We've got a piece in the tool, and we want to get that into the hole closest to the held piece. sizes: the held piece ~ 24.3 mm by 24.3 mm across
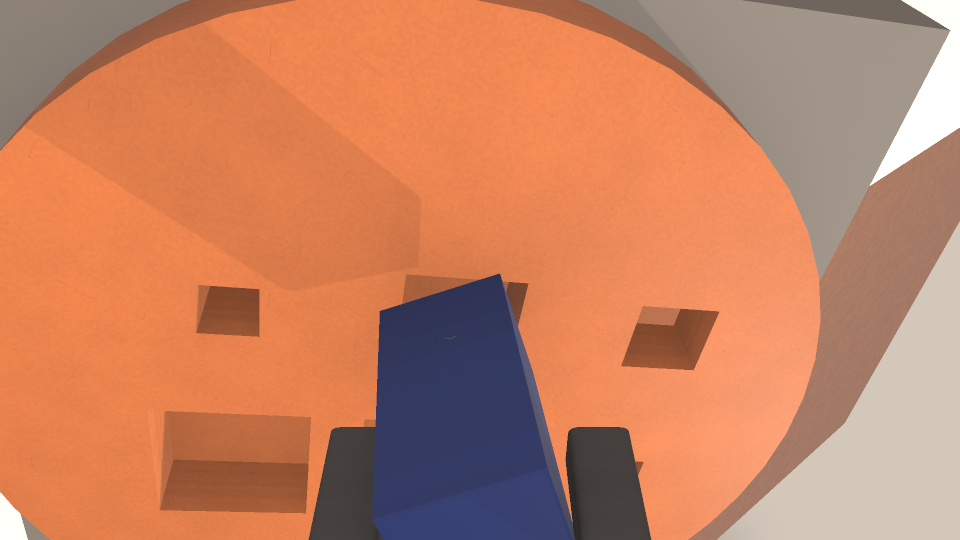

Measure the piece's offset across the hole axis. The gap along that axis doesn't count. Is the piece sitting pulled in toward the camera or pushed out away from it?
Pulled in toward the camera, 3.2 mm.
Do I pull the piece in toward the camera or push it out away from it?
Push it out away from the camera, 3.2 mm.
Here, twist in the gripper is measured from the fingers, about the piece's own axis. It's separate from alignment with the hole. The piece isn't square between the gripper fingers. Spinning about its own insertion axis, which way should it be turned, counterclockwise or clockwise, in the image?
clockwise
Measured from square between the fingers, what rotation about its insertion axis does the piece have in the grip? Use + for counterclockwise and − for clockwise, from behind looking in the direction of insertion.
17°
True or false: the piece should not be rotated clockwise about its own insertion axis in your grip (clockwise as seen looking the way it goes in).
False
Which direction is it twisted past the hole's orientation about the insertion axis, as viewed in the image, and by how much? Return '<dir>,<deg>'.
counterclockwise,25
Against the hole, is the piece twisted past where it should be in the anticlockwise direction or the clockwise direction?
anticlockwise
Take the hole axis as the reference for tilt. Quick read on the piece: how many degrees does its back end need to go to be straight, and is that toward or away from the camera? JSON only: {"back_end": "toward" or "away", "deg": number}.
{"back_end": "away", "deg": 8}
